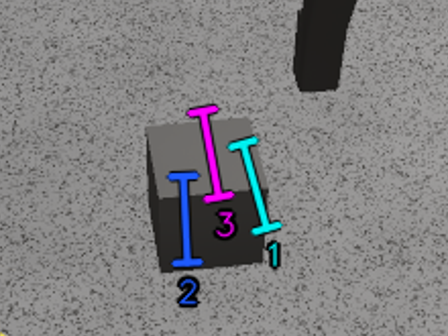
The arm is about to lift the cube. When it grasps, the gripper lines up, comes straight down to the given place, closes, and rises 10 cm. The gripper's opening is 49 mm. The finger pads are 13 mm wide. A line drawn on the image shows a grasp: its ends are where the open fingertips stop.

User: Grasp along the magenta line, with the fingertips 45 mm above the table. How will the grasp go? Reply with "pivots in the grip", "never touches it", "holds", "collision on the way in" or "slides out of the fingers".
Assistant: never touches it
